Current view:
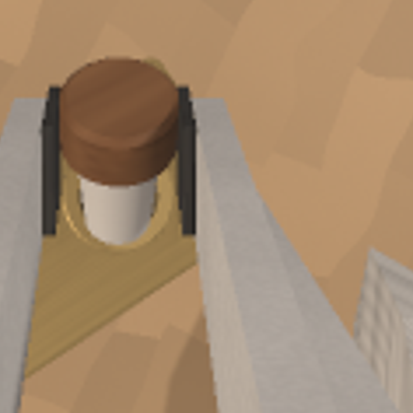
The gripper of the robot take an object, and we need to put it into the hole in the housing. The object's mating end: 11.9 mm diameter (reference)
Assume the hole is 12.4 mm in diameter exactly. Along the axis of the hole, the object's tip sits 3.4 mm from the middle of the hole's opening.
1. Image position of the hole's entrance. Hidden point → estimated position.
(118, 196)
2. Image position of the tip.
(117, 217)
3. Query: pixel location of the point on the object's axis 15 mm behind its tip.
(118, 155)
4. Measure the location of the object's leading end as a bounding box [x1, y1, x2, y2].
[85, 191, 150, 244]
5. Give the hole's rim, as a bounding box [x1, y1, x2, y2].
[78, 156, 158, 236]
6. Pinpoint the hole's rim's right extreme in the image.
(158, 196)
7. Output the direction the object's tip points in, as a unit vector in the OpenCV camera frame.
[-0.01, 0.70, 0.72]
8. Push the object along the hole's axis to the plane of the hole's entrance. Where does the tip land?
(117, 216)
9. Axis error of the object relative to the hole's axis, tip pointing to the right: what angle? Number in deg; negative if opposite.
-0.5
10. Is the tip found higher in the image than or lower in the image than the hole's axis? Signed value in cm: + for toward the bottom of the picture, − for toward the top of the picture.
0.3
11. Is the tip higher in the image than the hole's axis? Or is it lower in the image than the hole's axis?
Lower
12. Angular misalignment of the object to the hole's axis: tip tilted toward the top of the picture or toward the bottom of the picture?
Down
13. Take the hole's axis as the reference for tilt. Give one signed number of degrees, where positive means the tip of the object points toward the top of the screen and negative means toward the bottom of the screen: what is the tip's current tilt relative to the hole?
-38.4
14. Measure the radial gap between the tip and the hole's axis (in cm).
0.3 cm
